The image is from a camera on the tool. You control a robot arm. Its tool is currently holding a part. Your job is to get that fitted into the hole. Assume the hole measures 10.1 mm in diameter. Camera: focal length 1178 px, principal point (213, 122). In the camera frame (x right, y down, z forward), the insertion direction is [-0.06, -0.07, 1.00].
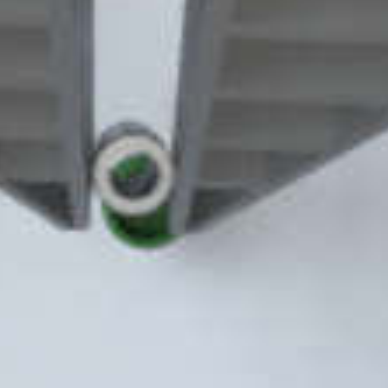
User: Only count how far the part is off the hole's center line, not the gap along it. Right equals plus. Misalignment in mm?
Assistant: -2.5 mm
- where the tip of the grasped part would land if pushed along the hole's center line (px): (129, 150)
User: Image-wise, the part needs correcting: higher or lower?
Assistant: Lower
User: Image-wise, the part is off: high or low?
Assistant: High
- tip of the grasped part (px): (128, 156)
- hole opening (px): (147, 204)
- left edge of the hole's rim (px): (110, 205)
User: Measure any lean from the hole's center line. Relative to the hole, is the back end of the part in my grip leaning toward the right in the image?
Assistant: Yes
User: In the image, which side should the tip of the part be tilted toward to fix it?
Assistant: Right
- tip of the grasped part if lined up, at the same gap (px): (148, 213)
